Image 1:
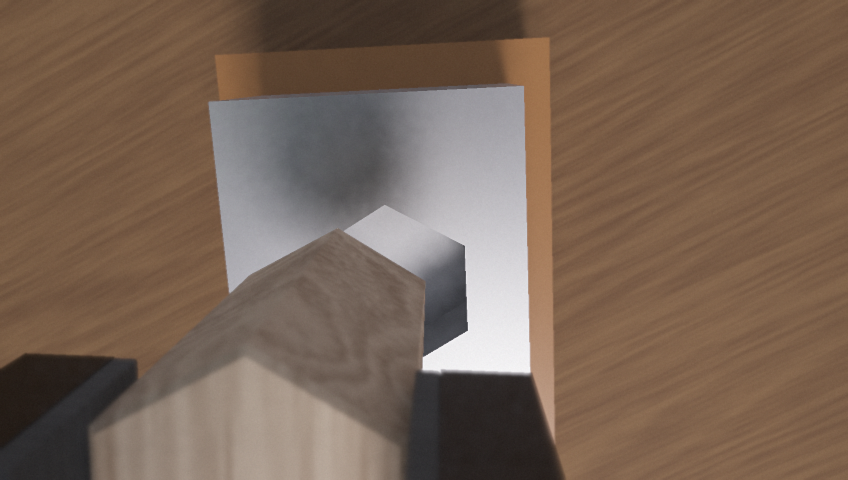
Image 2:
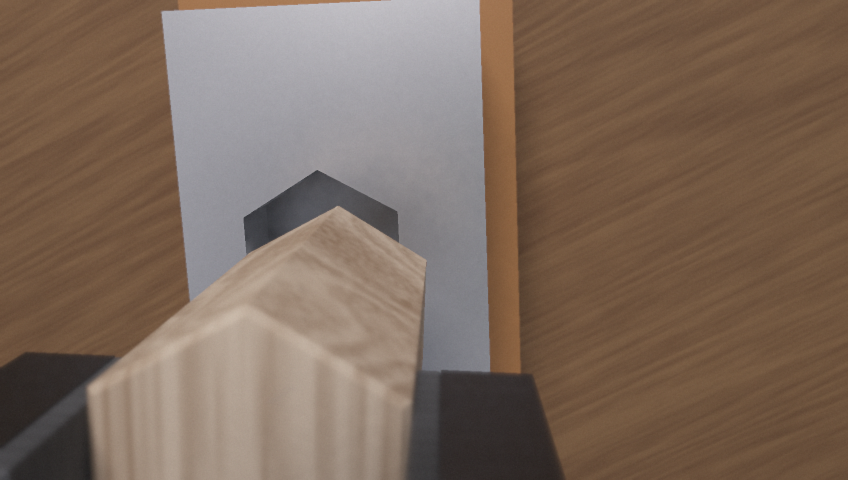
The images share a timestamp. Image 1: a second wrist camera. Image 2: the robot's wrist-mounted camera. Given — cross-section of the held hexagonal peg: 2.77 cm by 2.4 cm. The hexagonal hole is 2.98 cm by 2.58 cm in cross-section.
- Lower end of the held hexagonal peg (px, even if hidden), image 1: (337, 325)
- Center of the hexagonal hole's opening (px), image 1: (390, 291)
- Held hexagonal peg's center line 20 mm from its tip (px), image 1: (312, 380)
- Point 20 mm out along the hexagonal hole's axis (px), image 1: (379, 331)
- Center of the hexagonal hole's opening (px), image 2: (323, 258)
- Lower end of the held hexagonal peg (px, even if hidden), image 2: (337, 304)
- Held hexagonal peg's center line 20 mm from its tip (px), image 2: (312, 354)
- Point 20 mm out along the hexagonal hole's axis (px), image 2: (301, 286)
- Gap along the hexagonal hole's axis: 22.6 mm
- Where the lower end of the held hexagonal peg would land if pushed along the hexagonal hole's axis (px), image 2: (356, 269)
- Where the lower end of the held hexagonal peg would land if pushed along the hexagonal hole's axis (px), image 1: (357, 280)
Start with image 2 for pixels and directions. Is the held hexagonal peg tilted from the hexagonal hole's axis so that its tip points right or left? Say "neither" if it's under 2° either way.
neither
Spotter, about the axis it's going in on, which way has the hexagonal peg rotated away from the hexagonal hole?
Clockwise
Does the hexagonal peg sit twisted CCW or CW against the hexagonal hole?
It sits twisted 4.5° CW.
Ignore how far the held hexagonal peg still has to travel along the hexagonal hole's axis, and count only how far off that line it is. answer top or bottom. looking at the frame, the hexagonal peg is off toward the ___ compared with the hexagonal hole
bottom
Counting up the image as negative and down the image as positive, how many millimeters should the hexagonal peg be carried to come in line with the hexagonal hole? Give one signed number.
-1.9 mm
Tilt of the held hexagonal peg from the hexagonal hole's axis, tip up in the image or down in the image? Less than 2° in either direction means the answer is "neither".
neither
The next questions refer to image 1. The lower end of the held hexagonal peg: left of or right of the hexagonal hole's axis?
Left
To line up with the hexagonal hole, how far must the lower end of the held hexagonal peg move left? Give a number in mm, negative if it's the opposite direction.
-5.8
